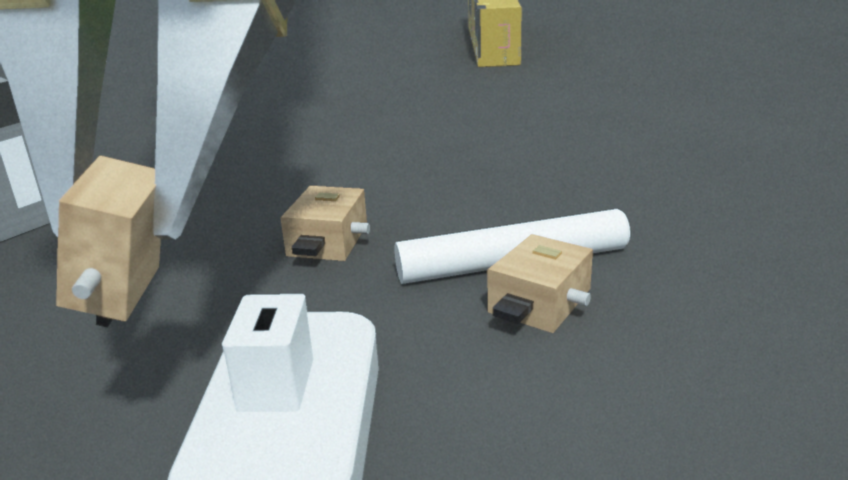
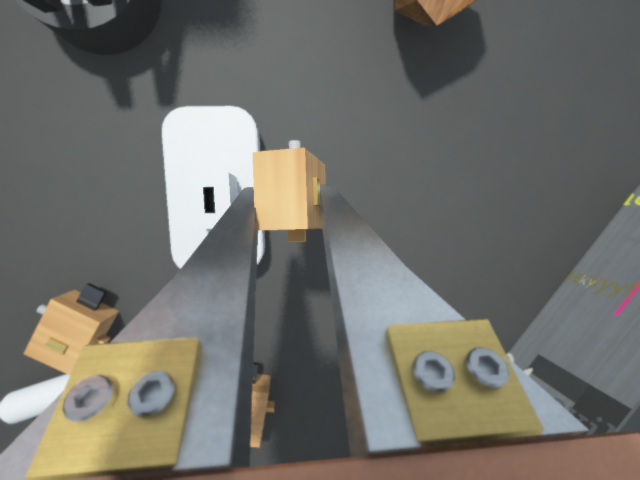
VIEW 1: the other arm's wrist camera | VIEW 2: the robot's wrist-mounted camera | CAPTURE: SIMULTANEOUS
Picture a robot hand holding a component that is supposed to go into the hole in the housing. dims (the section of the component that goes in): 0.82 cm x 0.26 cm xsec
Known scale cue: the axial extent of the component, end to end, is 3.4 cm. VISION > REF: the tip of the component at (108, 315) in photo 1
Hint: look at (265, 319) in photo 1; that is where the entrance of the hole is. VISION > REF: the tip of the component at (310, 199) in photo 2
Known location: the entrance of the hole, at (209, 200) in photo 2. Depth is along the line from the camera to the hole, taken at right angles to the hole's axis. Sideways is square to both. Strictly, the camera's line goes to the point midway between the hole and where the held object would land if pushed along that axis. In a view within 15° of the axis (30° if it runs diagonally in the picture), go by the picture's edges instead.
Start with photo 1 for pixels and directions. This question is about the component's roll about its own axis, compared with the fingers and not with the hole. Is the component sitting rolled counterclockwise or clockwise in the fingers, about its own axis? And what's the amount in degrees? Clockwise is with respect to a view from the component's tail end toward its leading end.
0°
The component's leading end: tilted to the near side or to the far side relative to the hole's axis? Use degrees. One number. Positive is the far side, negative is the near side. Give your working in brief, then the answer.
If it were straight, the component would be seen about 60° from end-on
It's seen about 50° from end-on
Its tail end leans 60 - 50 = 10° to the near side, so its leading end points to the far side
Final answer: 10
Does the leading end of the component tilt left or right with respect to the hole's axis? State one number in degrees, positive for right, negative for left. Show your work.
Leading end at (108, 315)
30 mm back along its center line: (114, 201)
If it were straight, that would be at (74, 193)
The difference has a component of 38.5 px right
At about 5.26 px/mm, that's 38.5 / 5.26 = 7.3 mm
Its tail end leans asin(7.3 / 30) = 14° that way, so its leading end points left
Final answer: -14
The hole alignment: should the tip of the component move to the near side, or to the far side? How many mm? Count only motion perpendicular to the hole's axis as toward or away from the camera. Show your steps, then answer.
Photo 1: leading end at (108, 315), hole at (265, 319)
Photo 2: leading end at (310, 199), hole at (209, 200)
Let g be the gap along the axis, d the offset away from photo 1's camera, and s the offset to the right in photo 1
s ≈ -32.1 mm
In photo 1 it looks 7.0 mm out along the axis: 0.84 g + 0.53 d + 0.06 s = 7.0
In photo 2 it looks -3.5 mm across the axis (down is positive): 0.86 d + 0.51 s = -3.5
Solving: g = 1.2 mm, d = 15.0 mm
Final answer: 15.0 mm to the near side
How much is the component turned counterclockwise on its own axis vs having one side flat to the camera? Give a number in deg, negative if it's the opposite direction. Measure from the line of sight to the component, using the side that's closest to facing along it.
-19
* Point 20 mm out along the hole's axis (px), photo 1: (251, 239)
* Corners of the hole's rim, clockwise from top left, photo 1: (261, 307), (278, 307), (269, 331), (252, 331)
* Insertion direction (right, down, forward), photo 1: [0.04, 0.88, 0.48]
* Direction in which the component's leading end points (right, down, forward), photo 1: [-0.24, 0.82, 0.52]
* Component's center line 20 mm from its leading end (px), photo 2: (294, 194)
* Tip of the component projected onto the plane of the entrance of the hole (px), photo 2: (310, 199)
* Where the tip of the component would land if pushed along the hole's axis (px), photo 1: (109, 319)
